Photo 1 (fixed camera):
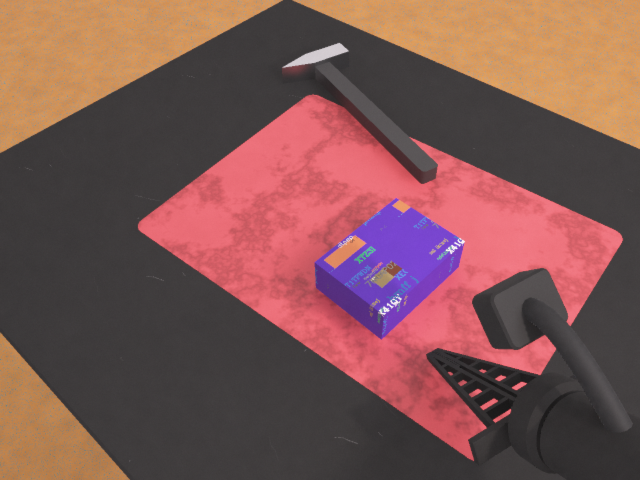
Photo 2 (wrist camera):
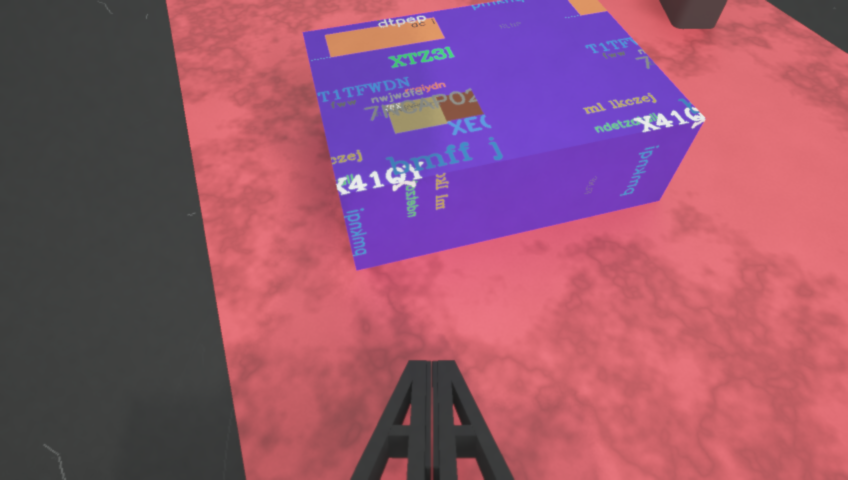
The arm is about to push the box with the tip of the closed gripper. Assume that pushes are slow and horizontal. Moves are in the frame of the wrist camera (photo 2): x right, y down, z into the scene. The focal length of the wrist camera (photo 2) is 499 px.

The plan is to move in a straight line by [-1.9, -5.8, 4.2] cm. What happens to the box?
It slides, and turns clockwise by about 20° (seen from above).
